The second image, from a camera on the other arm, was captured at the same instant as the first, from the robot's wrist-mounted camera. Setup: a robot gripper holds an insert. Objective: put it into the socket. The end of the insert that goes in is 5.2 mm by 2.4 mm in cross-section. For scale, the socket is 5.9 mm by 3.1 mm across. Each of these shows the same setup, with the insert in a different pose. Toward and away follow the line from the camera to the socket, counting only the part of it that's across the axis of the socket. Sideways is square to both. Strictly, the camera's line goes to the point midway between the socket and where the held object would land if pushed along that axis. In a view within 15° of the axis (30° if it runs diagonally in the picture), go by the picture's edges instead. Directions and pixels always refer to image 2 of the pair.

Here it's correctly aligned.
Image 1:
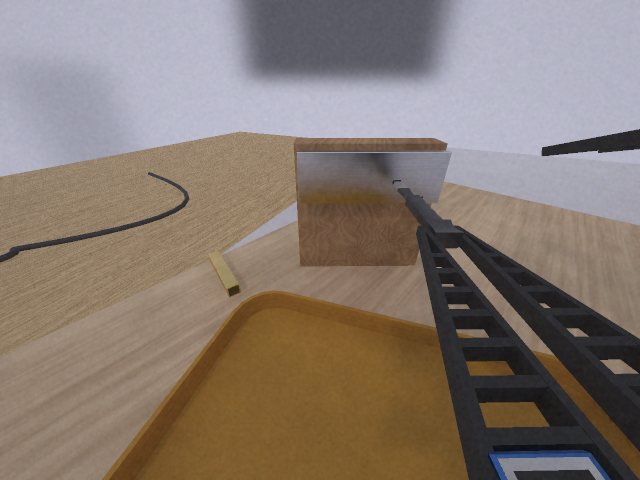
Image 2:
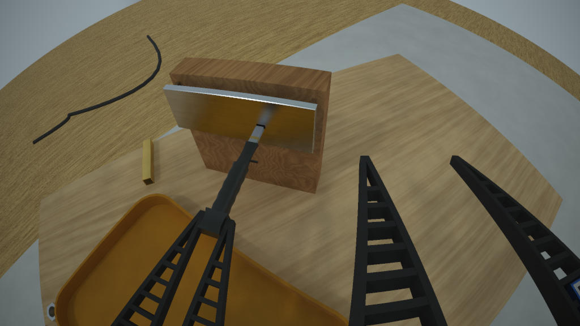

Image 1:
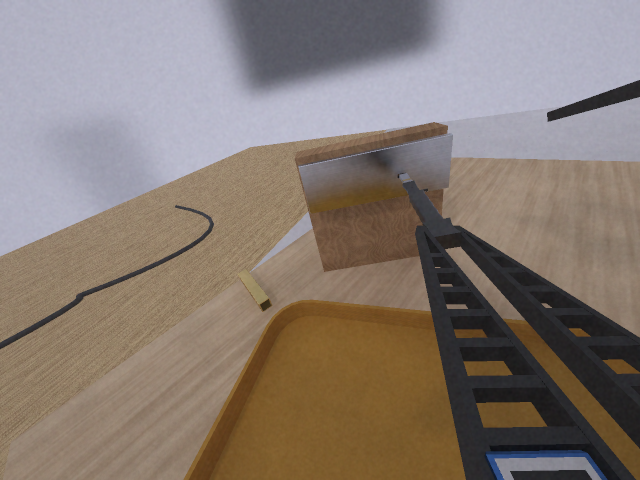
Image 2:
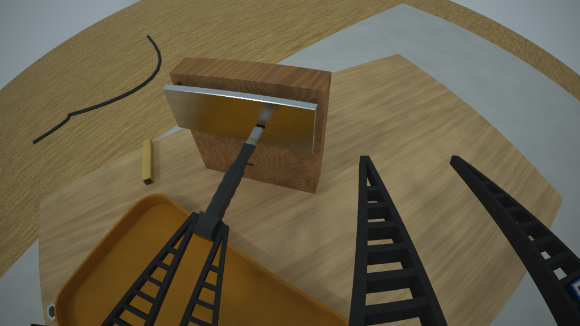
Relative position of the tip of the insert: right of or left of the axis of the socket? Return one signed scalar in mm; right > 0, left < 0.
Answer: -0.5

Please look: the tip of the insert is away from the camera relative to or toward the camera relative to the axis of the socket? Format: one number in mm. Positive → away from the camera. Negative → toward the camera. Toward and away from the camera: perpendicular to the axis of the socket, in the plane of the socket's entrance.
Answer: -1.1
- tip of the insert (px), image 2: (259, 128)
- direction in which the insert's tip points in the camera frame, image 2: [0.33, -0.79, 0.52]

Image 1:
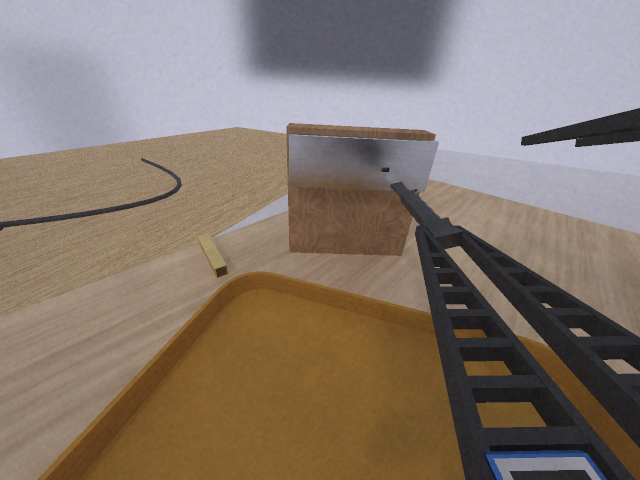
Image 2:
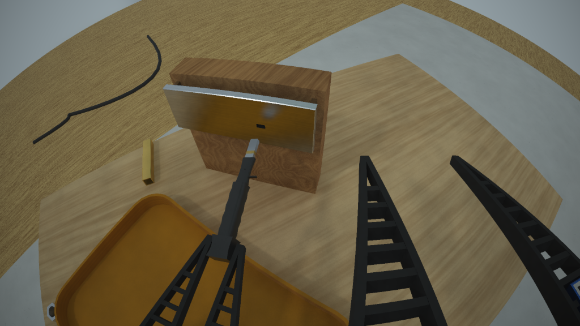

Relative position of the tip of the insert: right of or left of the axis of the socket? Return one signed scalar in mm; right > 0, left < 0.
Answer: 0.6

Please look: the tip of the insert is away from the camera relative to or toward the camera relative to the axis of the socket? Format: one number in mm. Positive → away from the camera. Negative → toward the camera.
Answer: 1.3
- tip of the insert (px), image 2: (255, 139)
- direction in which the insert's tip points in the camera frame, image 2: [0.17, -0.81, 0.55]

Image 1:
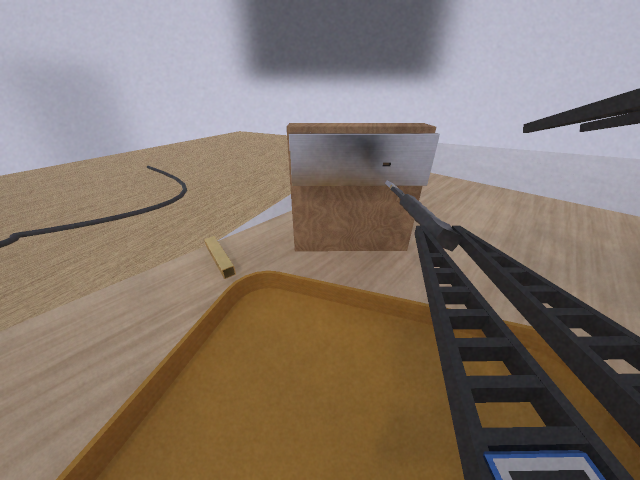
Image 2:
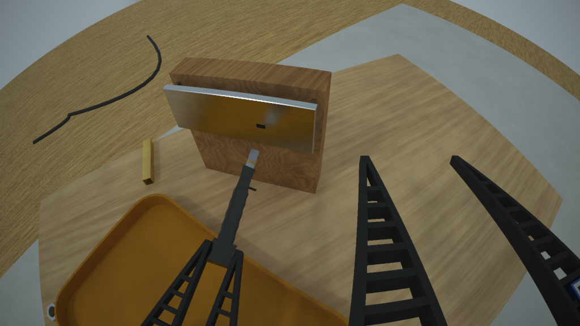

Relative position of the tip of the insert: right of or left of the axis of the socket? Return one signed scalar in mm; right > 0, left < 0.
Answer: 3.4

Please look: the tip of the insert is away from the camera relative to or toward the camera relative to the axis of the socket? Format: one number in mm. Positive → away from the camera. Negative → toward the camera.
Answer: 9.0
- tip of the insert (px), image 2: (255, 150)
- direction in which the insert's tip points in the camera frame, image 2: [0.18, -0.77, 0.61]
